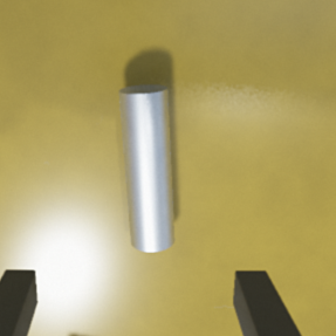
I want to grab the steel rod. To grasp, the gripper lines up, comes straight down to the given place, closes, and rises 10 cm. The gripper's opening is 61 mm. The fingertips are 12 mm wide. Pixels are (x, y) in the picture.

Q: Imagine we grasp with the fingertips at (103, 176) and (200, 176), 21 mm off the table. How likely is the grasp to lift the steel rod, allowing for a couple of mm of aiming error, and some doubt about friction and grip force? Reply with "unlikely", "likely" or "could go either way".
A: could go either way
